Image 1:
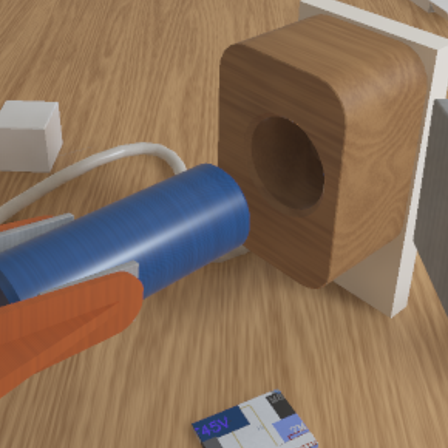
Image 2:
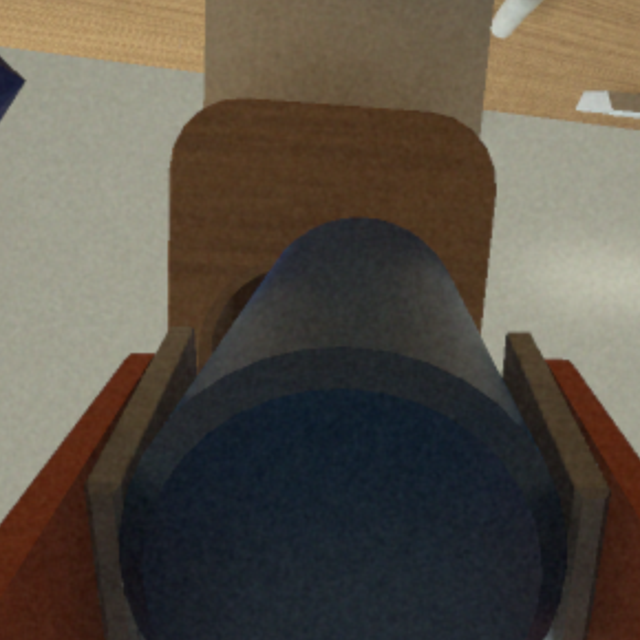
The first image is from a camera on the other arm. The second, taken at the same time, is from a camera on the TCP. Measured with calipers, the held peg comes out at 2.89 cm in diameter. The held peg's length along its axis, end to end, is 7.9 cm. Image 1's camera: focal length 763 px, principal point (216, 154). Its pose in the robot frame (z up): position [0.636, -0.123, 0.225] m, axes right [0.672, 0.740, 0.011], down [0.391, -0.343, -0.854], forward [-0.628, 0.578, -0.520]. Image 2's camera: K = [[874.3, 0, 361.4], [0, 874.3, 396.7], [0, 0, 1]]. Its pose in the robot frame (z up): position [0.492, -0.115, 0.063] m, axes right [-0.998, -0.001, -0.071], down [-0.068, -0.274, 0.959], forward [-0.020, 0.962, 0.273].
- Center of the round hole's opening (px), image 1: (282, 165)
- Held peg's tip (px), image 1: (221, 204)
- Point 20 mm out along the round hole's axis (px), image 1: (235, 189)
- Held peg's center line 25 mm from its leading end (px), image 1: (160, 234)
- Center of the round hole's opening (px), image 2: (301, 359)
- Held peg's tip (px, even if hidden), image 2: (359, 314)
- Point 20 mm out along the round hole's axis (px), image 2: (292, 390)
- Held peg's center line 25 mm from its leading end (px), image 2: (356, 358)
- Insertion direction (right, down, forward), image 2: [0.00, -0.27, 0.96]
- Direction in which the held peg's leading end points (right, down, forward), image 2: [0.01, -0.30, 0.95]
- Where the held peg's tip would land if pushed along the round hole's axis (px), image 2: (359, 295)
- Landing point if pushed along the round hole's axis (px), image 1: (260, 184)
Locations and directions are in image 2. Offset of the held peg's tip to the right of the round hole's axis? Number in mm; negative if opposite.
10
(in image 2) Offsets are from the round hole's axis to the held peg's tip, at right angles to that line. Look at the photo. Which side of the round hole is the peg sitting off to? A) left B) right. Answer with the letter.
B
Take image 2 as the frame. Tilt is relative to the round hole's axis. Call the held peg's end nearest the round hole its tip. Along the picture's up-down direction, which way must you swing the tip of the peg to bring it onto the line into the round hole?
Downward
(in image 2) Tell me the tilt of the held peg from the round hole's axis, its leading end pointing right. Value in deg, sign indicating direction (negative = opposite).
1
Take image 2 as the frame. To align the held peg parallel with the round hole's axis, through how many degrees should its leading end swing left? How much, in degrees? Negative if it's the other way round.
1
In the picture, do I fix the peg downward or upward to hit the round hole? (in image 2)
Fix it downward in the picture.
